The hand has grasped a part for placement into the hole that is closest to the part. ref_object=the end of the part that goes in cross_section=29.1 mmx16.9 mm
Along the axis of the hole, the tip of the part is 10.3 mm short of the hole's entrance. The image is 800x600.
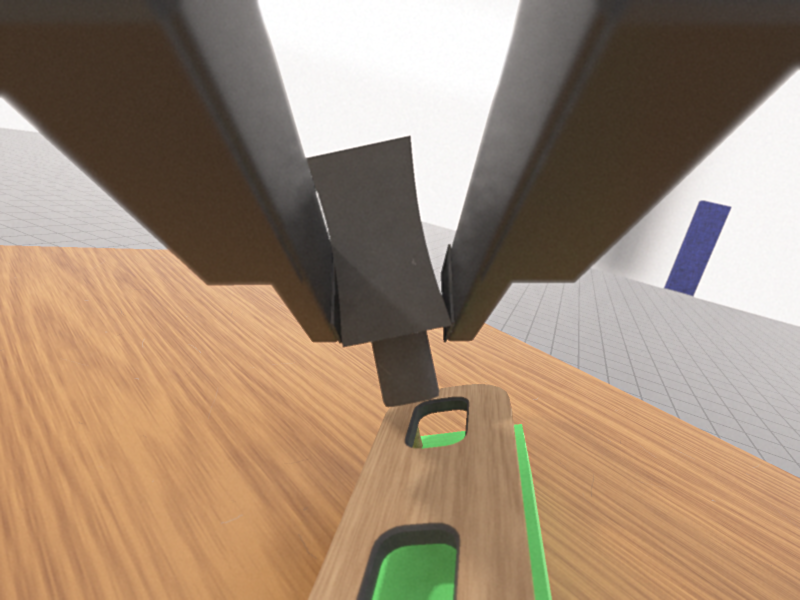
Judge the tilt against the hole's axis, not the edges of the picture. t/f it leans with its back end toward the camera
false
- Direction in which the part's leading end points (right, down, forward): [0.20, 0.98, -0.08]
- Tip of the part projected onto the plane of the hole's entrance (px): x=419, y=426
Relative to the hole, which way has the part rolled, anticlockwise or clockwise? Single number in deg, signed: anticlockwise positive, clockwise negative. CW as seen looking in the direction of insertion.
12
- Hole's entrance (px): x=438, y=420
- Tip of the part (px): x=412, y=396
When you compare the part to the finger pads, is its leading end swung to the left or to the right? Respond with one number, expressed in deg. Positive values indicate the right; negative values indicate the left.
11
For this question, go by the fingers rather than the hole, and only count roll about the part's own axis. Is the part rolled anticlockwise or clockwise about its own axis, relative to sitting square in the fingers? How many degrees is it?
3° clockwise
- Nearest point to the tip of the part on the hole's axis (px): x=431, y=390
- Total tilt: 17°
